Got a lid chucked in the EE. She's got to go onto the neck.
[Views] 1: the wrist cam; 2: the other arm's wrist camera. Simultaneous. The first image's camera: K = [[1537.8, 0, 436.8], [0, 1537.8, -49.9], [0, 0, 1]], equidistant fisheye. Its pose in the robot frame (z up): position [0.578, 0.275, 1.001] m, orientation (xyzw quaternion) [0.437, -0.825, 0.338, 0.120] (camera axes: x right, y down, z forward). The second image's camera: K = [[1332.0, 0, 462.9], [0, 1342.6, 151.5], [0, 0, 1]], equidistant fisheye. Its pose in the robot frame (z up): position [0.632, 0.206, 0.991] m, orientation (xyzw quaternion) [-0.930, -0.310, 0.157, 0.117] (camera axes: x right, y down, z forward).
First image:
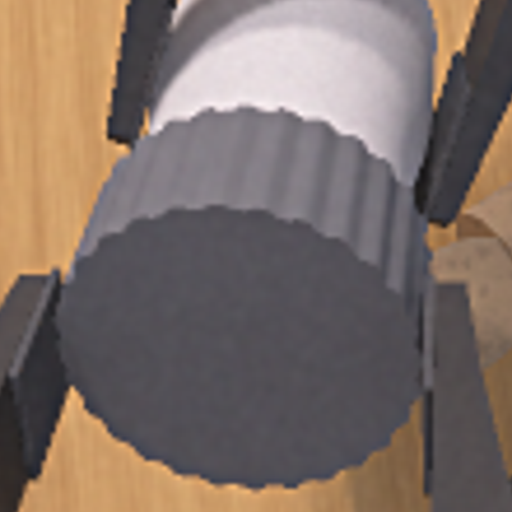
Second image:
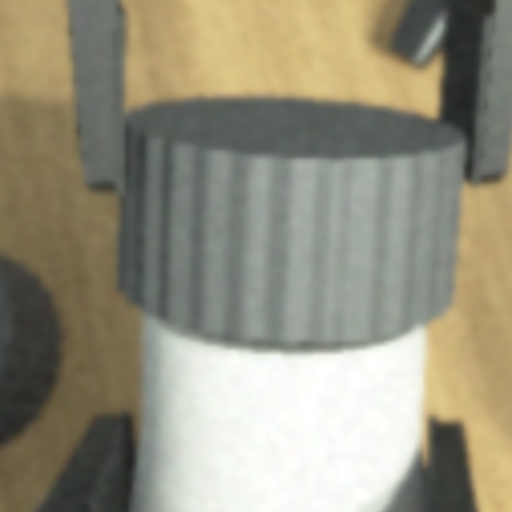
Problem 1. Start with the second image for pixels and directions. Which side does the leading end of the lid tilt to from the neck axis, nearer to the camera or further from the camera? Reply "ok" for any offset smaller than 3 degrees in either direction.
ok
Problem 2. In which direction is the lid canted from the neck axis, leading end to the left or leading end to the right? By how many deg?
Left, 0.7 degrees
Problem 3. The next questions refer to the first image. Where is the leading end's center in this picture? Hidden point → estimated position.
[260, 251]
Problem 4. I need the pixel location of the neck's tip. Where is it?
[263, 237]
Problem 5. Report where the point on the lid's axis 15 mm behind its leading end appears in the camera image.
[238, 350]
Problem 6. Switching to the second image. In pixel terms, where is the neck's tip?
[284, 309]
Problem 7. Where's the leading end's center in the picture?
[285, 286]
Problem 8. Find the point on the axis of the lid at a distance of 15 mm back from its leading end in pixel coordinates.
[293, 134]
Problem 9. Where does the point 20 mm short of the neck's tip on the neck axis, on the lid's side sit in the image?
[292, 106]
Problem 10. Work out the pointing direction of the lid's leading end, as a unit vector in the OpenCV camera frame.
[-0.08, 0.98, 0.19]
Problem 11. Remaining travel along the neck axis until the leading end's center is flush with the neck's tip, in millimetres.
2 mm
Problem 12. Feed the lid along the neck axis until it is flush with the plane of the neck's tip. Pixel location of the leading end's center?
[284, 309]
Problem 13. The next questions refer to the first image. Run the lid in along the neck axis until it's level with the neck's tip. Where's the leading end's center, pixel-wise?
[263, 237]
